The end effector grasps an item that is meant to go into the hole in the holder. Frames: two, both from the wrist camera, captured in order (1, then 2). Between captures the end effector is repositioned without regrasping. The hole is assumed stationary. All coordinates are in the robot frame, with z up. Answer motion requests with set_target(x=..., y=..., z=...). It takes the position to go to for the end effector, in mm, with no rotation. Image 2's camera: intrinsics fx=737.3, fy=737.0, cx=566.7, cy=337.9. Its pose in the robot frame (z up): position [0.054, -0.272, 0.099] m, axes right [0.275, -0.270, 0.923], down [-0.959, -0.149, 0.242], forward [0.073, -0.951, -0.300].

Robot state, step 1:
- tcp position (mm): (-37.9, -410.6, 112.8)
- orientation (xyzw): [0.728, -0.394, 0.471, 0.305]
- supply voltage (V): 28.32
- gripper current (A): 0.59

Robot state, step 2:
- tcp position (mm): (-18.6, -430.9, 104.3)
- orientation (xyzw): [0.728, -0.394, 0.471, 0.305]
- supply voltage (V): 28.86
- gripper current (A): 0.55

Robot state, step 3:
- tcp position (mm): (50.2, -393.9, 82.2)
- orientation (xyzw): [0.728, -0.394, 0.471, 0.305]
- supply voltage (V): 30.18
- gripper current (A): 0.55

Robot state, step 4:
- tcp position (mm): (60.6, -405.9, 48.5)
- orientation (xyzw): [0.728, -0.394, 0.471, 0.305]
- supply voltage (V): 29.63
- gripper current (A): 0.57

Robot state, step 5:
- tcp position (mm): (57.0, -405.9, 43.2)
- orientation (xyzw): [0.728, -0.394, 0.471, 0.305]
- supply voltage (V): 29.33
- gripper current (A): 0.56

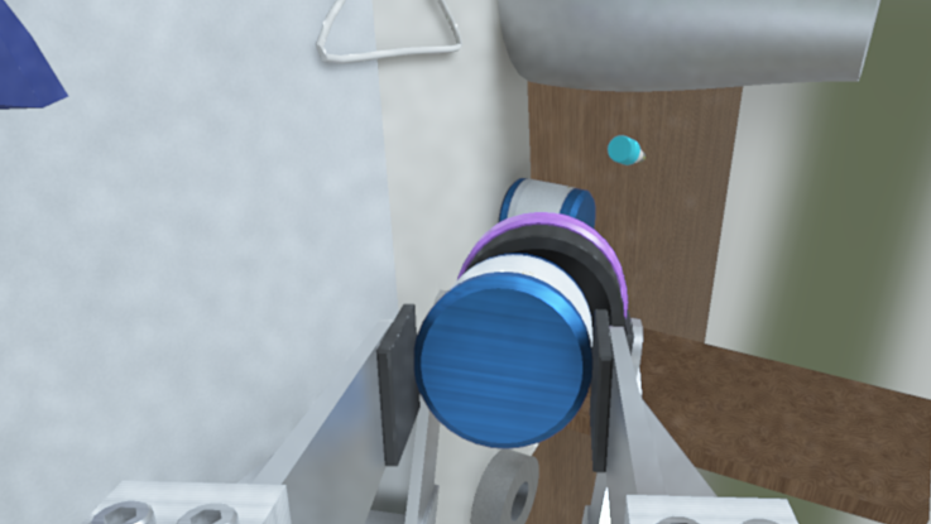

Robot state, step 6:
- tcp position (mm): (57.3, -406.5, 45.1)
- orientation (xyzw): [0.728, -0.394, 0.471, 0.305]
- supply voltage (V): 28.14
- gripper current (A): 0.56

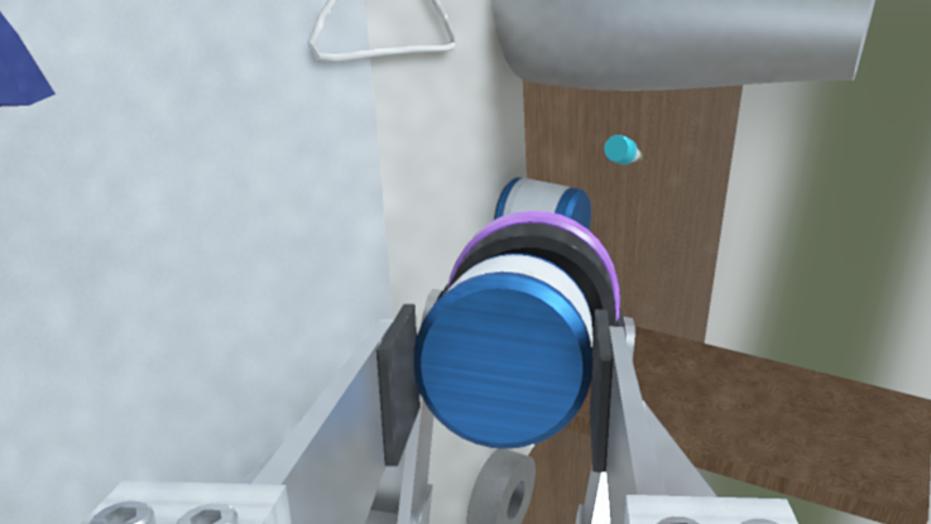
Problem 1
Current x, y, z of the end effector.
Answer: (57.3, -406.5, 45.1)
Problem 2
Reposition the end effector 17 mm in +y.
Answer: set_target(x=57.3, y=-389.5, z=45.1)
